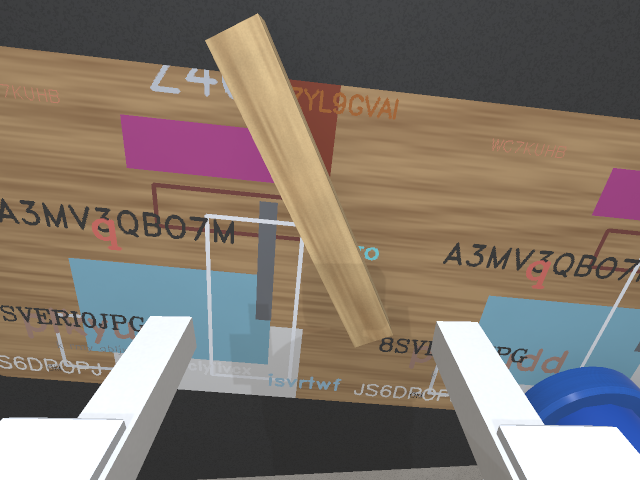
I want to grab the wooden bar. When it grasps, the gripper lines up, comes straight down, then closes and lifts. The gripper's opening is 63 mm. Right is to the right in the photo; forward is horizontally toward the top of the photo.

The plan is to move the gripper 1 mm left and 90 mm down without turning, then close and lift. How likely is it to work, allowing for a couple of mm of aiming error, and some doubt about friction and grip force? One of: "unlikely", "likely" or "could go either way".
could go either way

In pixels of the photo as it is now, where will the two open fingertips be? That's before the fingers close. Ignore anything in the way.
[250, 212] and [376, 215]

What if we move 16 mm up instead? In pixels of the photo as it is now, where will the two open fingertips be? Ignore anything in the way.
[172, 377] and [453, 381]

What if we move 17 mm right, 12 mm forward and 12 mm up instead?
[249, 321] and [534, 326]

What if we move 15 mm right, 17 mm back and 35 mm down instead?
[273, 305] and [439, 308]
